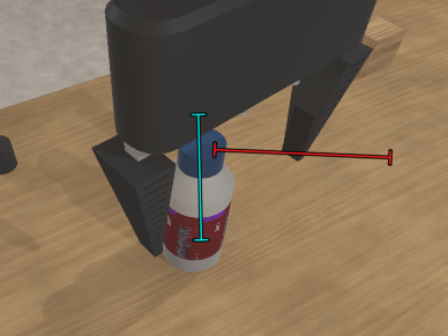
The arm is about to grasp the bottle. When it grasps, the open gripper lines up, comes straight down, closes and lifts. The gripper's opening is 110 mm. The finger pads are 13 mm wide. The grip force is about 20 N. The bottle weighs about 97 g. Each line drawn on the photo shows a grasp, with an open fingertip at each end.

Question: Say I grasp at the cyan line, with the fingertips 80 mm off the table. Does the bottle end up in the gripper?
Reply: Yes
